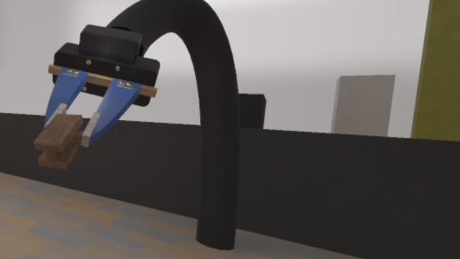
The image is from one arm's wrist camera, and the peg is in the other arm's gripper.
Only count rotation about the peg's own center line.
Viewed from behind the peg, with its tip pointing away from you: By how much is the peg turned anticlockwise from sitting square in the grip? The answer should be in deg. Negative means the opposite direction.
-16
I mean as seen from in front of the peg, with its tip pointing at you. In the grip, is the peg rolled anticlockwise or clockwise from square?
anticlockwise
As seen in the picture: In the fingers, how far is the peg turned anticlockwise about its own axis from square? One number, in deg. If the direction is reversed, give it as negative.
16
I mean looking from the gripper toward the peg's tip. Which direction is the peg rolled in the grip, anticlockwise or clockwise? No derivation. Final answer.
clockwise
